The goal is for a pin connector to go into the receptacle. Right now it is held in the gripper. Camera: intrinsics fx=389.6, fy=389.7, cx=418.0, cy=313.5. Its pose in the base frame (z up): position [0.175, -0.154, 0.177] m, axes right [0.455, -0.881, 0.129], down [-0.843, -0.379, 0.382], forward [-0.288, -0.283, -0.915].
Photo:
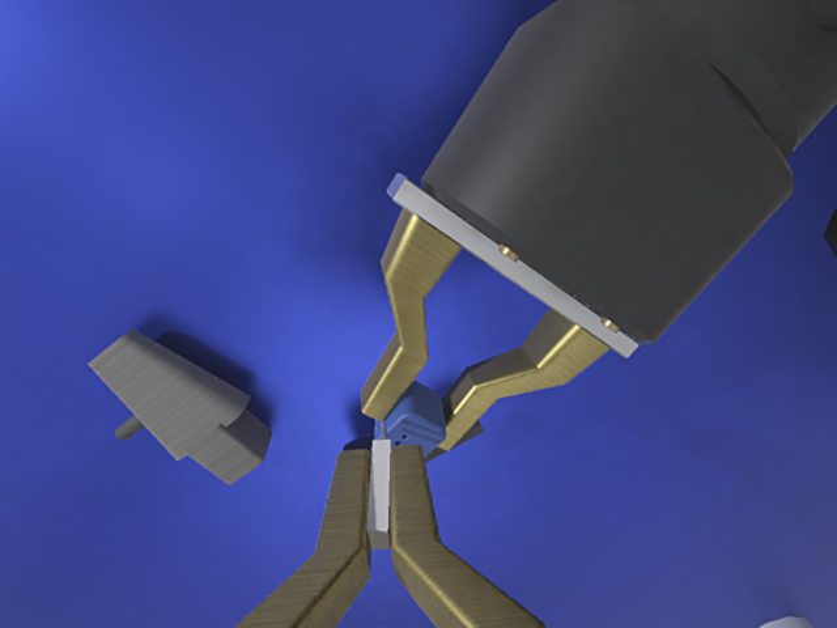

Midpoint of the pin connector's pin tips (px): [384, 426]

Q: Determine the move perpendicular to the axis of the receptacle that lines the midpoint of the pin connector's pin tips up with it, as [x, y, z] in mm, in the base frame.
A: [-5.9, -8.6, -0.9]

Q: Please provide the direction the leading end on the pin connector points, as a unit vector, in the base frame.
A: [0.19, 0.00, -0.98]
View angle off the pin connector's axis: 48°

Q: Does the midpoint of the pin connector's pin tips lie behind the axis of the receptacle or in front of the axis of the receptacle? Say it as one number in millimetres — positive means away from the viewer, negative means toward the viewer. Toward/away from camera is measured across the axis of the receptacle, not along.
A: -9.1
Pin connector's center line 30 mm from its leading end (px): [379, 535]

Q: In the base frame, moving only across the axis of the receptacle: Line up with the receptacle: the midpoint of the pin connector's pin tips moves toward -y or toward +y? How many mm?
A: -y, 8.6 mm
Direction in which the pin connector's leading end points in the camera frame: [-0.04, -0.53, 0.84]
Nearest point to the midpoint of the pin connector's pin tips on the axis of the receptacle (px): [401, 448]

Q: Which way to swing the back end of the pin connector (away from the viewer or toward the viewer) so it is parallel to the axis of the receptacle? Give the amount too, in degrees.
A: Toward, 2°

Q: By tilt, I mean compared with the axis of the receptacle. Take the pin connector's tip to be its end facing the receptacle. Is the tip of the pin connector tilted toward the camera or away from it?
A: toward
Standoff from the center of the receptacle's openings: 2.8 mm

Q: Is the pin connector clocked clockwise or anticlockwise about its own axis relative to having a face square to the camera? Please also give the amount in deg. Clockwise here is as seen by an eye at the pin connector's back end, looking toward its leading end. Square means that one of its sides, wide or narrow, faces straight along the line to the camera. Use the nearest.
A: Anticlockwise, 7°
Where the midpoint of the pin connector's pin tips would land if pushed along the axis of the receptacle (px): [384, 419]

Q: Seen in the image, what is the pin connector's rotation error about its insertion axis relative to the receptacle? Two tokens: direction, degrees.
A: anticlockwise 41

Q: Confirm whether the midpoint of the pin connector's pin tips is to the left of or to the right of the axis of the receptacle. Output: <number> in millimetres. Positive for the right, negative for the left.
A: -5.0
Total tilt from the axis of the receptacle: 2°
